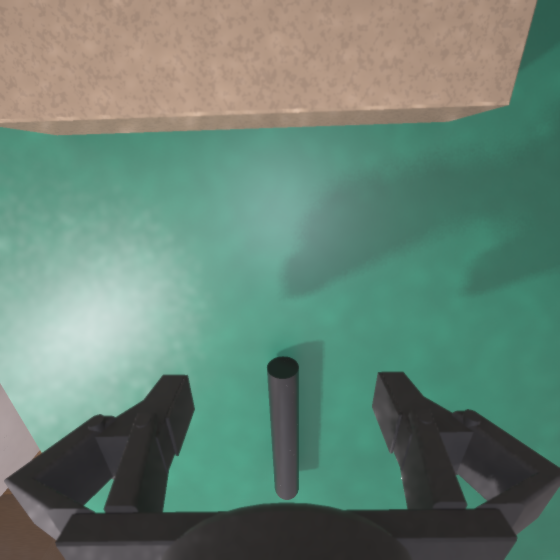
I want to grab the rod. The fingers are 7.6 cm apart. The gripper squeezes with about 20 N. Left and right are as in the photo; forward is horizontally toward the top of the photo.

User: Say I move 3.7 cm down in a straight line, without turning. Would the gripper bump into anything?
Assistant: No
